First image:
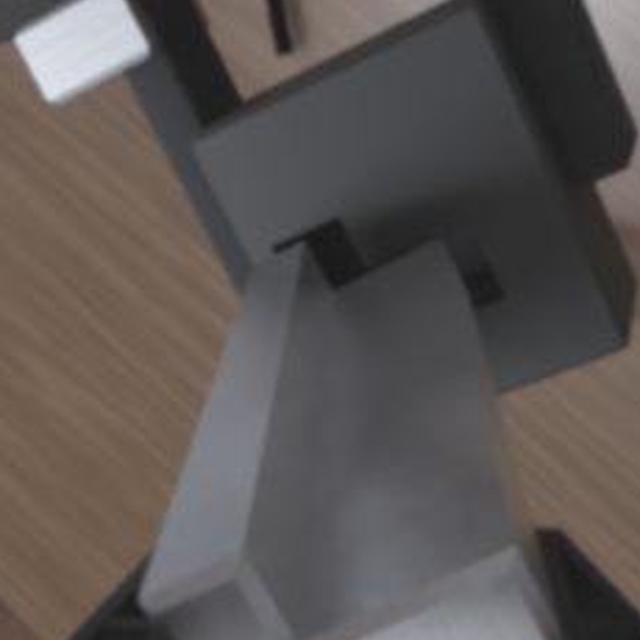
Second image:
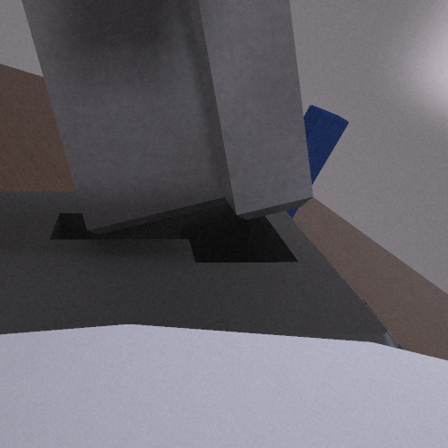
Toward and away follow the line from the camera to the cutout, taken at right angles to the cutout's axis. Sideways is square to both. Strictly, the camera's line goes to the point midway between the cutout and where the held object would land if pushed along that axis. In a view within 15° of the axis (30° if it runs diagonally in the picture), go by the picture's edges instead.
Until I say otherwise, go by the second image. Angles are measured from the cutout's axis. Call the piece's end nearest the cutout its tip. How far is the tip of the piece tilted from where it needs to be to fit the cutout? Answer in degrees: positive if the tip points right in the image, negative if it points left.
+14°

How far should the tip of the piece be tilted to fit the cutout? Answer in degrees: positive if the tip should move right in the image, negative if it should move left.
-14°

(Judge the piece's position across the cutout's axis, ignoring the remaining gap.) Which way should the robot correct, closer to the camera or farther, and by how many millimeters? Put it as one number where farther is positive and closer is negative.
+1 mm

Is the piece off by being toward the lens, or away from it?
Toward the lens, 1 mm.

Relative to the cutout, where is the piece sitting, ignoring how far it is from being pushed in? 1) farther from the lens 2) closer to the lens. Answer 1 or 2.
2

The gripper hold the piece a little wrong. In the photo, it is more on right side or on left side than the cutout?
Right side
